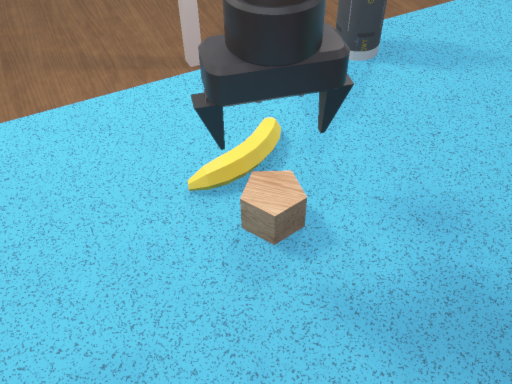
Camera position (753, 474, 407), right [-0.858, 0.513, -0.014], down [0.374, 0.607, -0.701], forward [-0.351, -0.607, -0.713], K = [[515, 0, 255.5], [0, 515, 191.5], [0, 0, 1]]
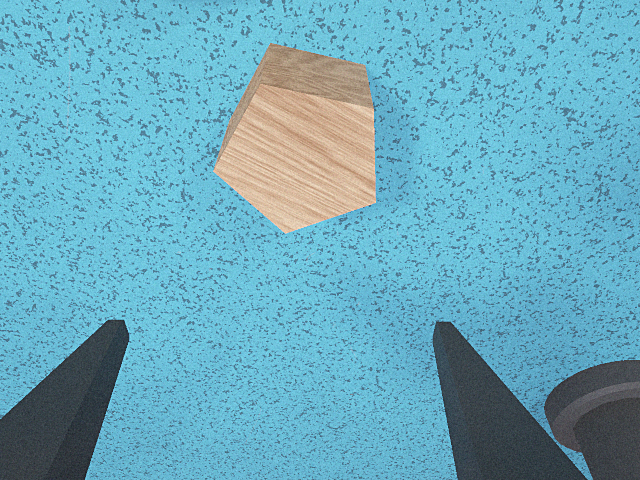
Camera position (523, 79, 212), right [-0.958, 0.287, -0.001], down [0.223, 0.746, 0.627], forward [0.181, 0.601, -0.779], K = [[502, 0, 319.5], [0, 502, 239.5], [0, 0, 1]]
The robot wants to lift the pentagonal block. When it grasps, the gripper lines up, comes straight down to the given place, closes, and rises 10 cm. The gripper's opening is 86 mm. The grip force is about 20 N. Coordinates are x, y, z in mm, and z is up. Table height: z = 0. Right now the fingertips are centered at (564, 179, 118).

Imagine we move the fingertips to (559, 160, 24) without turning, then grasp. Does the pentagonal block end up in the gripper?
Yes.
